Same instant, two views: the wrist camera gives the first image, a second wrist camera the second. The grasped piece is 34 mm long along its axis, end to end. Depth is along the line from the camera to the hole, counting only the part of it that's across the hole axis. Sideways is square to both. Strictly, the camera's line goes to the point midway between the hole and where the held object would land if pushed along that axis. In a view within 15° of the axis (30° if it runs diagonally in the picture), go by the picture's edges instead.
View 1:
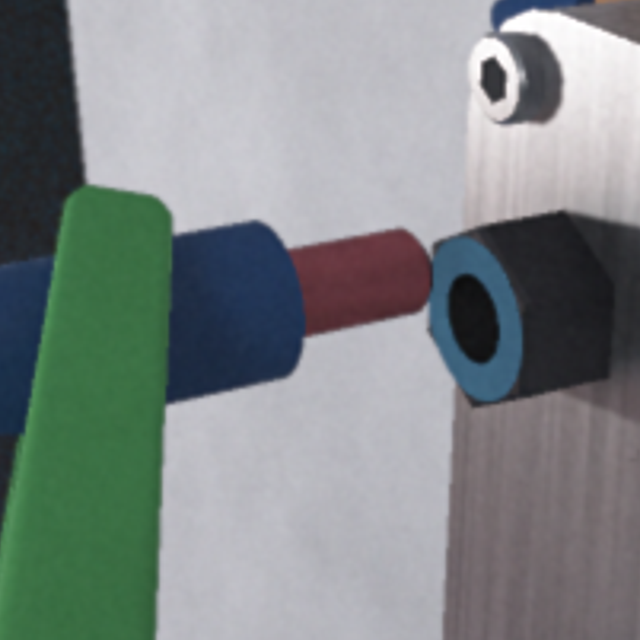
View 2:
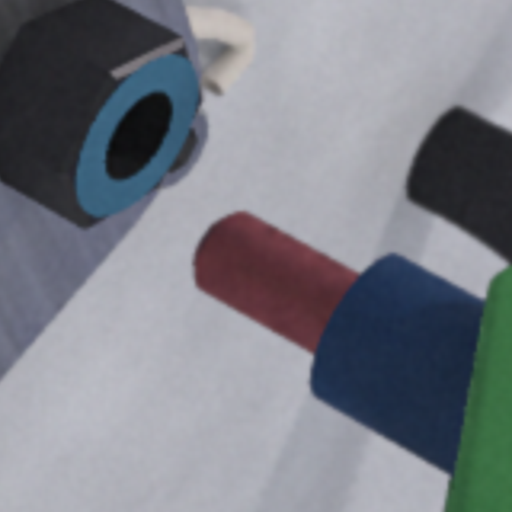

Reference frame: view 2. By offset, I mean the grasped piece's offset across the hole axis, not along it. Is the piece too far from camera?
Yes
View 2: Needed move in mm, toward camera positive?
4 mm
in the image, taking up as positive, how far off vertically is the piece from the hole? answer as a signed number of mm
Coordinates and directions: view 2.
-4 mm
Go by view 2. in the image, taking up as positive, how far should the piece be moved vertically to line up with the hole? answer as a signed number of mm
+4 mm
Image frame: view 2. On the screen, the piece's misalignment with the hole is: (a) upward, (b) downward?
(b) downward
